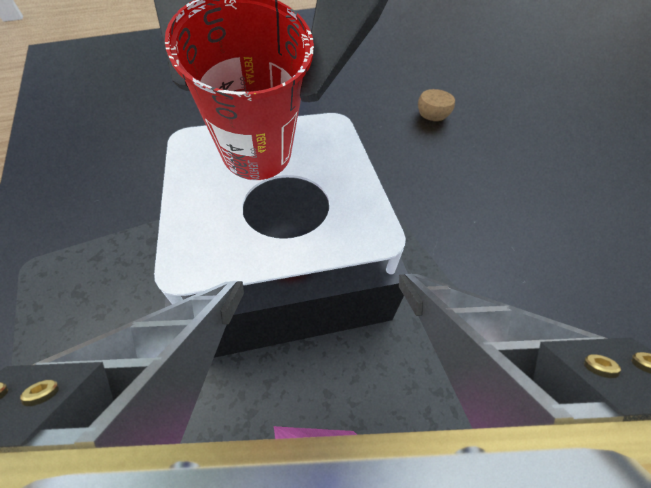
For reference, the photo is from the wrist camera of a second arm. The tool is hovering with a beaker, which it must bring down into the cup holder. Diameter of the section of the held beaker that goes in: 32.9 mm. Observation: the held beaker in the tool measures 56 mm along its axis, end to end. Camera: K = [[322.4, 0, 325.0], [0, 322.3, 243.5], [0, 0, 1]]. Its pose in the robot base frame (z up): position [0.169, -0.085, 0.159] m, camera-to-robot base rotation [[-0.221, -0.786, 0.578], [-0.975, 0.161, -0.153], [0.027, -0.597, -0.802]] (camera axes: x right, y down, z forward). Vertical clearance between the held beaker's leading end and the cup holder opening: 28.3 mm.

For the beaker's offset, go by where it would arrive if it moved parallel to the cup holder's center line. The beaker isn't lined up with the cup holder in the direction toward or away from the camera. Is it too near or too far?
Too far
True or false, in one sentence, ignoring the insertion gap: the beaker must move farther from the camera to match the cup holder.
False, it must not move farther from the camera.
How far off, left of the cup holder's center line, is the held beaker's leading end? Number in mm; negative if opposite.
10.9
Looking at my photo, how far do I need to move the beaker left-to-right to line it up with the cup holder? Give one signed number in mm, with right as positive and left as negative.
+10.9 mm
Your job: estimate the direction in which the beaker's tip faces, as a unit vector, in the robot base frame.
[0.28, 0.03, -0.96]
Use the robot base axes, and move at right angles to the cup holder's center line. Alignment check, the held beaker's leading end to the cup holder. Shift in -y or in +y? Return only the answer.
-y
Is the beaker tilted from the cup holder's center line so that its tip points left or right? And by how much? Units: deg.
2° left
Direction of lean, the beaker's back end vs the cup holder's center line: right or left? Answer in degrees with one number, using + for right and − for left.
2
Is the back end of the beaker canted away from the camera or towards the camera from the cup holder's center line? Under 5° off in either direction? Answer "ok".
towards
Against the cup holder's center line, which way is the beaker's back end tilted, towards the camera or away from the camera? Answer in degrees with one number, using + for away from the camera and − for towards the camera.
-16
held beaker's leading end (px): (256, 150)
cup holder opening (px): (286, 204)
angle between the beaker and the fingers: 73°
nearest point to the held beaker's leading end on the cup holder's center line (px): (281, 161)
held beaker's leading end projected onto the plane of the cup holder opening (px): (263, 193)
